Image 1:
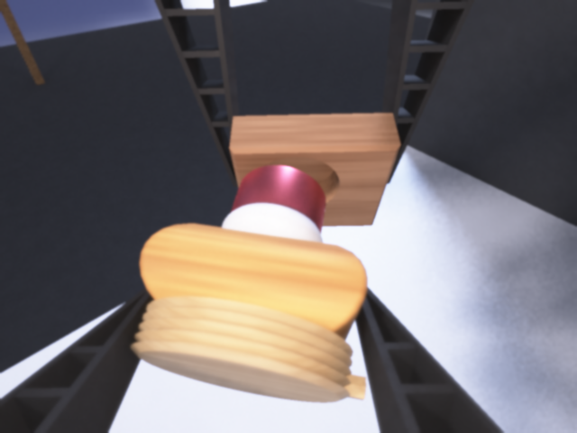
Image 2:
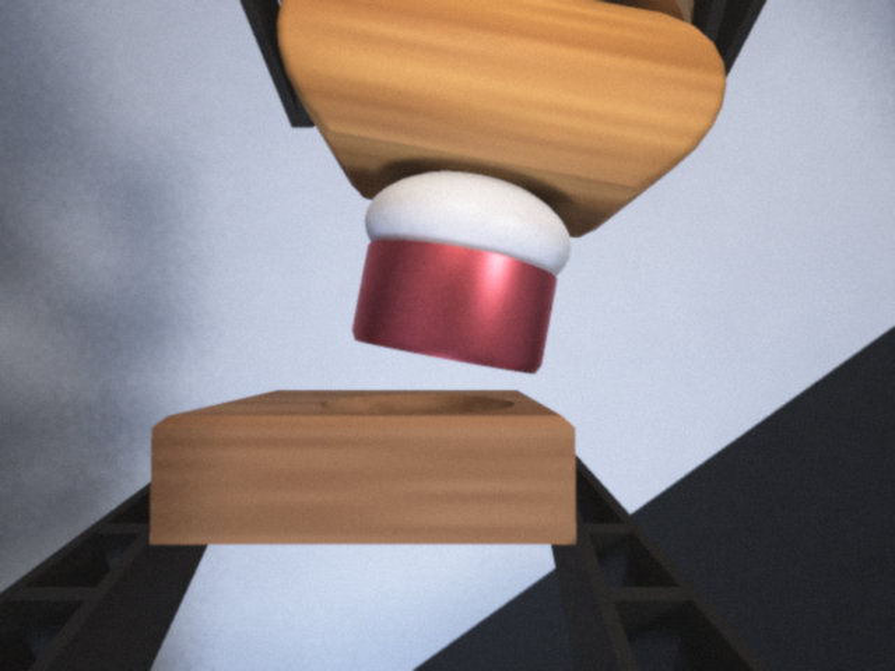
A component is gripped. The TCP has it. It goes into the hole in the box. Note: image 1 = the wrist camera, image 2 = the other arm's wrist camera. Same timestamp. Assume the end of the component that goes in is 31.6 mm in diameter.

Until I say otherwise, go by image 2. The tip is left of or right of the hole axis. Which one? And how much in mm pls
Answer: 5 mm right
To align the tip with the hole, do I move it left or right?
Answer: Left
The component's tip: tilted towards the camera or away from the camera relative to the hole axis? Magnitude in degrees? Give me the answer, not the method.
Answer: 1° away
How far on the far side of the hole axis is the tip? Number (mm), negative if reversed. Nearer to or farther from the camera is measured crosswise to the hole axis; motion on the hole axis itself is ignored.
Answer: -7
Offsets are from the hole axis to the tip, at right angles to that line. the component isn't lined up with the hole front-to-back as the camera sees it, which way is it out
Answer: forward, toward the camera
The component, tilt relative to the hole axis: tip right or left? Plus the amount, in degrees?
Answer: 11° left
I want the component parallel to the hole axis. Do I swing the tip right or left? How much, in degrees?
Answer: 11° right
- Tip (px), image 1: (283, 193)
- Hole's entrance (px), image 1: (296, 186)
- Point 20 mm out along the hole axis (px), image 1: (297, 230)
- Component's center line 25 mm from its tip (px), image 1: (269, 254)
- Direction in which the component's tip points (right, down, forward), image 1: [0.18, -0.82, 0.54]
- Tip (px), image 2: (445, 356)
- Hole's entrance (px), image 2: (418, 402)
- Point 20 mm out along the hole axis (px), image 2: (418, 290)
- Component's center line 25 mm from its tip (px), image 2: (472, 209)
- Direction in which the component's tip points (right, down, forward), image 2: [-0.18, 0.98, -0.02]
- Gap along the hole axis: 8 mm
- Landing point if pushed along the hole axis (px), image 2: (445, 406)
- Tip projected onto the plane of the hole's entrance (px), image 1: (283, 176)
